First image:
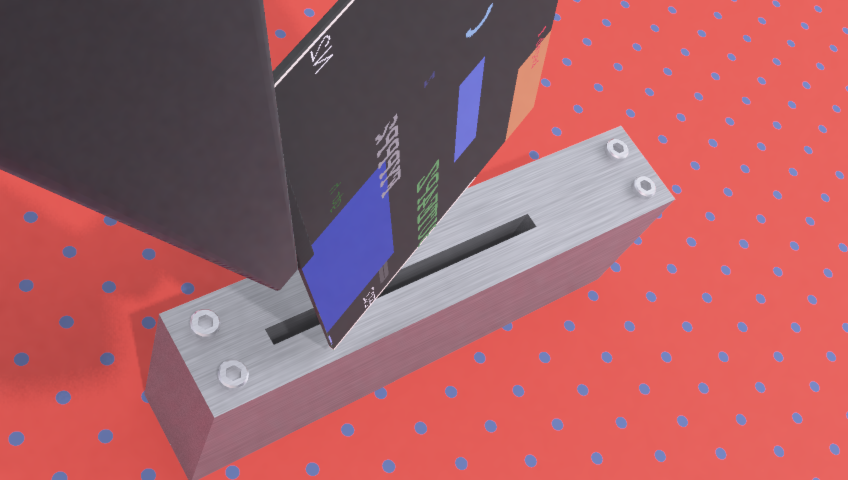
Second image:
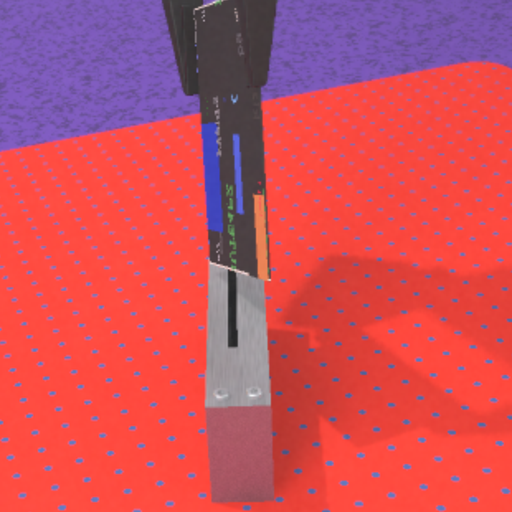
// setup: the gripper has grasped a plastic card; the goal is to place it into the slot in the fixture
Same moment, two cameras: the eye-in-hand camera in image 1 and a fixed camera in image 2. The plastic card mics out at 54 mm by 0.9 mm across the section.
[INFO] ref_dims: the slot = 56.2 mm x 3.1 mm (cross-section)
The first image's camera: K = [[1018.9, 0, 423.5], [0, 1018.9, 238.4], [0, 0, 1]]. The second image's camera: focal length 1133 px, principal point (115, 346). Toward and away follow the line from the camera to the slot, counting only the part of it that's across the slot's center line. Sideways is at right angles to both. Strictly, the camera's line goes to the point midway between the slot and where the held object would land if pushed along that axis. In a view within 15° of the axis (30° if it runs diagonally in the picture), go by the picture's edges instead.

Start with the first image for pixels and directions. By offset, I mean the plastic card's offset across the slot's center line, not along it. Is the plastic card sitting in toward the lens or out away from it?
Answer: out
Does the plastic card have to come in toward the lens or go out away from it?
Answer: in
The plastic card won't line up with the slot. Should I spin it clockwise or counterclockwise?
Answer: Spin it 21° clockwise.
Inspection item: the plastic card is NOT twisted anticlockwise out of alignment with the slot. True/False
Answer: False
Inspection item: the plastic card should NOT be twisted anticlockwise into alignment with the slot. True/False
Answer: True
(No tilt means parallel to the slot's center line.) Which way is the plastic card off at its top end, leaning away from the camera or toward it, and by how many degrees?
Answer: Toward the camera, 18°
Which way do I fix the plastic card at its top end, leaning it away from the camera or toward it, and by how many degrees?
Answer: Away from the camera, 18°
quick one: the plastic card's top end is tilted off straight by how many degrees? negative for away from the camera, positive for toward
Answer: +18°
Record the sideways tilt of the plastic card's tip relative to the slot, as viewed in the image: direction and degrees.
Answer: Right, 9°
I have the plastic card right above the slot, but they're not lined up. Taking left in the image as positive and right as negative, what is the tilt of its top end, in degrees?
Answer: 9°
